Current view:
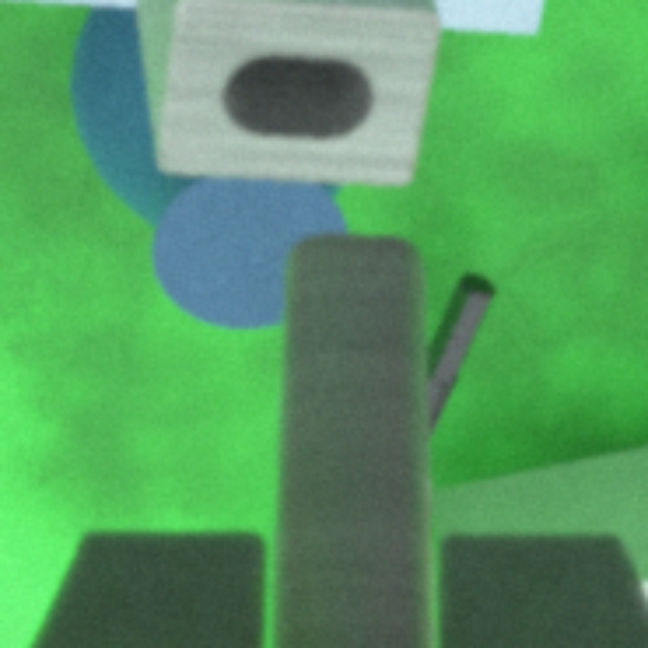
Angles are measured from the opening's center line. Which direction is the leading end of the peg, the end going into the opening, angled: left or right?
right

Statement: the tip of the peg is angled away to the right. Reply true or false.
true

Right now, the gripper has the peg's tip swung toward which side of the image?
Right

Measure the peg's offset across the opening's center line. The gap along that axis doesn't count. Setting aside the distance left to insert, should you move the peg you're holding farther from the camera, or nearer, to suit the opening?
Nearer

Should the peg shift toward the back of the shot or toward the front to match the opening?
Toward the front

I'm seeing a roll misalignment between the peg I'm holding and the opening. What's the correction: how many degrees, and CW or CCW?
8° CW

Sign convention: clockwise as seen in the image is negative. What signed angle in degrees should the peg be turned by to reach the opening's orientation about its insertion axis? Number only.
-8

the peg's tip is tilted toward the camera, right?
no

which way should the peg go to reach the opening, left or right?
left

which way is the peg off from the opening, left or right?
right

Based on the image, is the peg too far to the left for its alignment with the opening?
No
